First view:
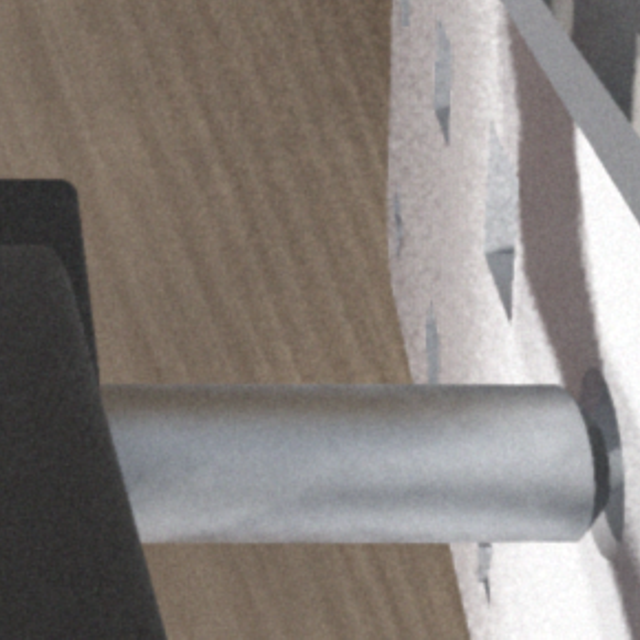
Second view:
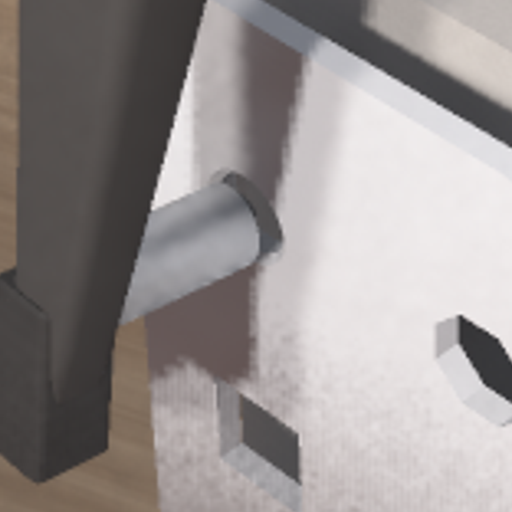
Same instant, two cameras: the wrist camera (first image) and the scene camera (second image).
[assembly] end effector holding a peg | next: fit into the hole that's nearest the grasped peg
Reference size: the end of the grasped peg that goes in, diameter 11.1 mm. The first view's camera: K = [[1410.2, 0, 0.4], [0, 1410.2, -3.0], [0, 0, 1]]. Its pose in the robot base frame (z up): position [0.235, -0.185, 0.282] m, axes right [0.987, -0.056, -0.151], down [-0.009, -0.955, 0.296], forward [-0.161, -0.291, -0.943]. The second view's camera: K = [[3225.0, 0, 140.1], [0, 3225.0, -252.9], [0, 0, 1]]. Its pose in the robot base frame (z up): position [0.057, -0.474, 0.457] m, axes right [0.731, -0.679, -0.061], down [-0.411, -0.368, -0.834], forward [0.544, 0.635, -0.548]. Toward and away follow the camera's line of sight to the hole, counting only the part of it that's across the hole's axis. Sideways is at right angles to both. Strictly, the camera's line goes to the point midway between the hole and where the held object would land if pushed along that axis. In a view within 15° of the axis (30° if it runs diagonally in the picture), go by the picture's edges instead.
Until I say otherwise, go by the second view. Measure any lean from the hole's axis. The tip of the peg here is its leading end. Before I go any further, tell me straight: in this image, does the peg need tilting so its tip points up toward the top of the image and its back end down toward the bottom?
Yes
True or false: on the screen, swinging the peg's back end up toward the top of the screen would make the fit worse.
True
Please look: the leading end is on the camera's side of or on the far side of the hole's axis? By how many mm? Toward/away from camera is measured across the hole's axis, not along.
0.1 mm to the camera's side
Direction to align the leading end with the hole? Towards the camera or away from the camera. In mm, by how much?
0.1 mm away
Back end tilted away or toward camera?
toward
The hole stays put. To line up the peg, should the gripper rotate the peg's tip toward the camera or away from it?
Rotate the tip 5° toward the camera.
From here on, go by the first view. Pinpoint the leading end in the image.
(589, 462)
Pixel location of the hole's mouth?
(599, 461)
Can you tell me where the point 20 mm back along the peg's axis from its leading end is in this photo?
(316, 462)
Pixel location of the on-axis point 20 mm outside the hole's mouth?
(320, 449)
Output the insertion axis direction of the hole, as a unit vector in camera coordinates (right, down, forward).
[0.99, -0.01, -0.16]
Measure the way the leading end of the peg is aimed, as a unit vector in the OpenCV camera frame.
[1.00, 0.00, 0.00]
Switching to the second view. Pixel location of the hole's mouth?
(245, 217)
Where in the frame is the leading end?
(241, 219)
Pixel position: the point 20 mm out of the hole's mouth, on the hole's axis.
(127, 298)
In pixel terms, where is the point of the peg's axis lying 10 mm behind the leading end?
(180, 247)
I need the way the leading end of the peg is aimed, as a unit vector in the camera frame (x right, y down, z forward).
[0.77, -0.26, 0.58]
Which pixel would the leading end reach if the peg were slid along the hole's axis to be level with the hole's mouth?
(245, 216)
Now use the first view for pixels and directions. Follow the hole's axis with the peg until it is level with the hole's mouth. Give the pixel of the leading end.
(600, 462)
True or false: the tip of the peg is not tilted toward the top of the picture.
False
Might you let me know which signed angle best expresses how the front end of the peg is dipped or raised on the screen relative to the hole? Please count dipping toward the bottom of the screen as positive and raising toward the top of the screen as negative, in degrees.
-2°
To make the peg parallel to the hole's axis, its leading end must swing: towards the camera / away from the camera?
Towards
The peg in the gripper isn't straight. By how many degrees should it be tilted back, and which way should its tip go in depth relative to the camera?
9°, tip toward the camera
